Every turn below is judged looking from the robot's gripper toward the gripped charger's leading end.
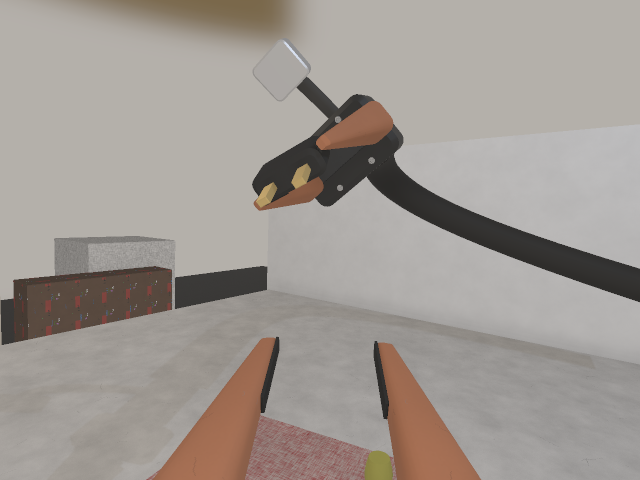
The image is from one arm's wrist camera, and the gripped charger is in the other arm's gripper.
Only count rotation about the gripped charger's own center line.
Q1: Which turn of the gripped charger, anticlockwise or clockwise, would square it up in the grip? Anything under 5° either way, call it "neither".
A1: clockwise

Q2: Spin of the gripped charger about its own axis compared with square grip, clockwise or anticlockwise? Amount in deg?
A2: anticlockwise, 14°

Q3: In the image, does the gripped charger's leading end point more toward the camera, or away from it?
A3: toward
